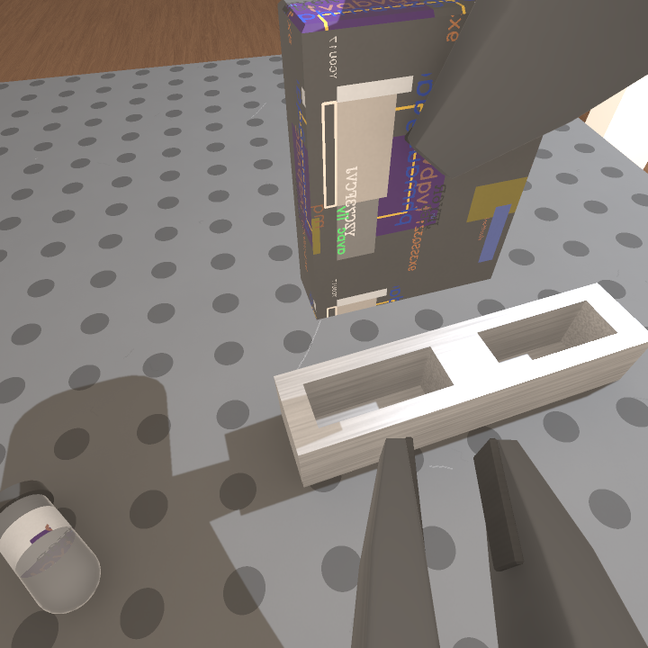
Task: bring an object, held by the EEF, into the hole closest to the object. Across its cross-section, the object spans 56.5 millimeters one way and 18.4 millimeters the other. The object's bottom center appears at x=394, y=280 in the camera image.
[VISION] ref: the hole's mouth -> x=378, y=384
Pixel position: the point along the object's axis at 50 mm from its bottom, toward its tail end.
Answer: x=416, y=122
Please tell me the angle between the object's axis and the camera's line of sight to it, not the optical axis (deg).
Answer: 47°
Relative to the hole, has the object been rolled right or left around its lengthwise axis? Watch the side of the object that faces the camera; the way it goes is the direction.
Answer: Left
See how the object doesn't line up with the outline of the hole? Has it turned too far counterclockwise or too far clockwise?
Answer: clockwise
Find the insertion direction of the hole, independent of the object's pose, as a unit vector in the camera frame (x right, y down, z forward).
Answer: [0.03, 0.64, 0.77]
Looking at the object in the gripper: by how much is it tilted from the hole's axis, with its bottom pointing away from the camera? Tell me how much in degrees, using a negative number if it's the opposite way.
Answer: -1
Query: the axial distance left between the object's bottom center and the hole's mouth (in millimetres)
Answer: 60.3 mm
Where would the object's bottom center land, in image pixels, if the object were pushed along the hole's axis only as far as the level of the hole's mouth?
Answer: x=380, y=383
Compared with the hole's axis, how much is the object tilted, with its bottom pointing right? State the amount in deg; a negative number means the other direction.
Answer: 0
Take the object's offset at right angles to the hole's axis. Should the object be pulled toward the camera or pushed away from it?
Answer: pulled
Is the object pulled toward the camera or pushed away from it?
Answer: pushed
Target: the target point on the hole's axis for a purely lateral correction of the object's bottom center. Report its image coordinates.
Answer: x=391, y=282
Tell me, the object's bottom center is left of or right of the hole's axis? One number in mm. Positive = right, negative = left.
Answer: 1.0
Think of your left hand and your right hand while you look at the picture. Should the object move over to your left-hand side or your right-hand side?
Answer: It should move over to the left-hand side.
